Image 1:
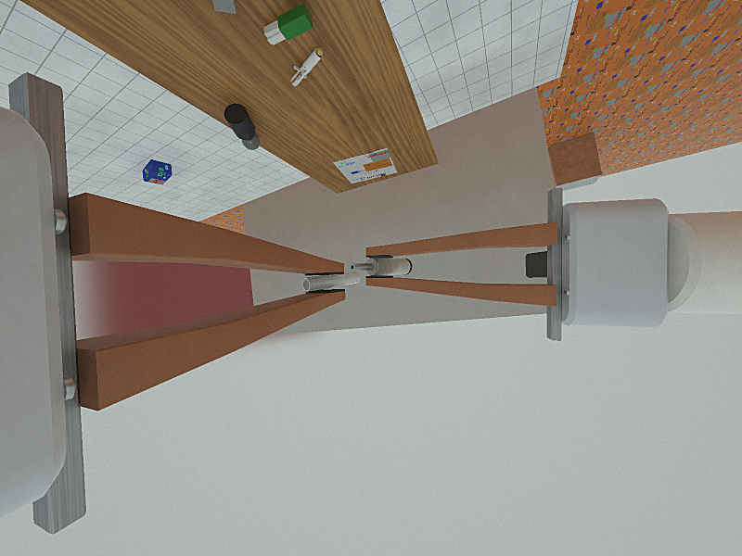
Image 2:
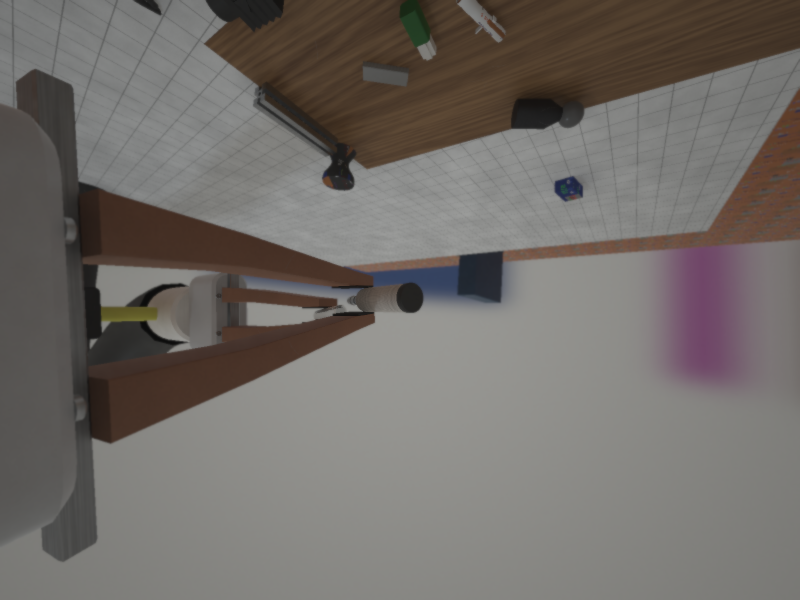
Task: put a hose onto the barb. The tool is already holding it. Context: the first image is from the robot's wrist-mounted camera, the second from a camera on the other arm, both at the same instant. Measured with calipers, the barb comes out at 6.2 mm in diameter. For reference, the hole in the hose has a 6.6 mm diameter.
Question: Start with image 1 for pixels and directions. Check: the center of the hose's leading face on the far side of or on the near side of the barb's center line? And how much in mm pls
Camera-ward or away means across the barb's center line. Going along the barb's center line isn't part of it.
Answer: near side, 6 mm

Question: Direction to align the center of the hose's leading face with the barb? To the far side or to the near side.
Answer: far side

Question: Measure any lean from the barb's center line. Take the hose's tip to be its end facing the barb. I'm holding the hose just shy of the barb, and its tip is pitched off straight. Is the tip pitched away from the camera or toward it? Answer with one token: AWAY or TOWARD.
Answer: TOWARD

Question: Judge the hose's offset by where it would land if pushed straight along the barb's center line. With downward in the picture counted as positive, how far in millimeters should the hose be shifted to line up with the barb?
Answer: -7 mm

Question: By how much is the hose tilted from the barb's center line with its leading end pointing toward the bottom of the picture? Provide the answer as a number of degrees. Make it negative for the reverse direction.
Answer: -5
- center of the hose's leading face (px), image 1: (356, 276)
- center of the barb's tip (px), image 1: (352, 267)
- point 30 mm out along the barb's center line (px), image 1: (318, 267)
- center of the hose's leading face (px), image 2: (340, 311)
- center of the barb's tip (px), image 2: (350, 300)
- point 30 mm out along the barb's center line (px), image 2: (331, 301)
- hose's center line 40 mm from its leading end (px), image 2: (319, 315)
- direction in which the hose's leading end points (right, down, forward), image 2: [0.55, -0.11, -0.83]
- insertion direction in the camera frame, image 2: [0.58, -0.02, -0.81]
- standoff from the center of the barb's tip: 2 mm
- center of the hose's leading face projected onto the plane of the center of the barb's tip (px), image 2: (342, 311)
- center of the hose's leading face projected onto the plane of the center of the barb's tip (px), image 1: (358, 276)

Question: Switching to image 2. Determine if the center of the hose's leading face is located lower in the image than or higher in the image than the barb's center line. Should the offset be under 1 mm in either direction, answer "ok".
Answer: lower
